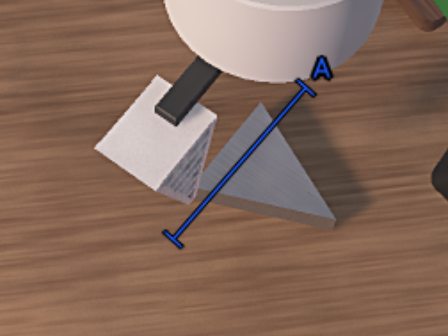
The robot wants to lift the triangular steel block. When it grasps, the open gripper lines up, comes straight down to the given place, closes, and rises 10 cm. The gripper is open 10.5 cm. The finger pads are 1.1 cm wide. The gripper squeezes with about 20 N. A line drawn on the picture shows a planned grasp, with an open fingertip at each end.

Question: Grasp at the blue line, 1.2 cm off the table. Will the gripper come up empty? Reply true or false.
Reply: false
